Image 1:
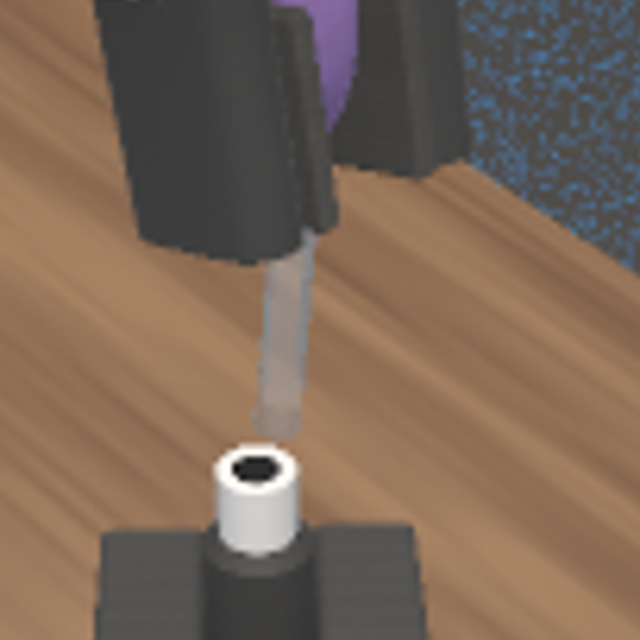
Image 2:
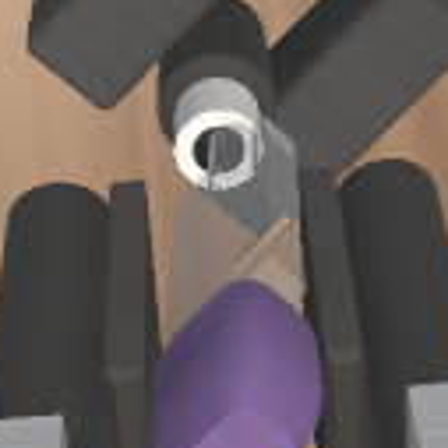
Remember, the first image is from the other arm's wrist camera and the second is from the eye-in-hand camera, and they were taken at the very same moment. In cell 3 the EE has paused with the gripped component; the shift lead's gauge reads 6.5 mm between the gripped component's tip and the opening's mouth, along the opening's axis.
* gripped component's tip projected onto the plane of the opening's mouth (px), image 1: (278, 492)
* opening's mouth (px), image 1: (256, 469)
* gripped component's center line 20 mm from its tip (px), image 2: (234, 265)
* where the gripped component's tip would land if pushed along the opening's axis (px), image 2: (231, 107)
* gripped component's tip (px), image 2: (234, 144)
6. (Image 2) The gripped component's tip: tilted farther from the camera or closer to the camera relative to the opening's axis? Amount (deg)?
4 degrees farther
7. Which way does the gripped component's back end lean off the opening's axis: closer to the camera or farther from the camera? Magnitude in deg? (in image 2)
4 degrees closer
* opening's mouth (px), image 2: (219, 150)
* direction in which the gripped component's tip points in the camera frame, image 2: [-0.06, -0.28, 0.96]
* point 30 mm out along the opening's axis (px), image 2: (232, 369)
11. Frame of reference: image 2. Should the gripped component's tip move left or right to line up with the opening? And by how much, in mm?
1.2 mm left
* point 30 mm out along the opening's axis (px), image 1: (247, 146)
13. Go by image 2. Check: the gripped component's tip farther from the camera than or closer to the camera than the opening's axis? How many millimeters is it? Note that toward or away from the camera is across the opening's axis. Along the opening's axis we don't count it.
3.6 mm closer
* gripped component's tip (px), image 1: (277, 428)
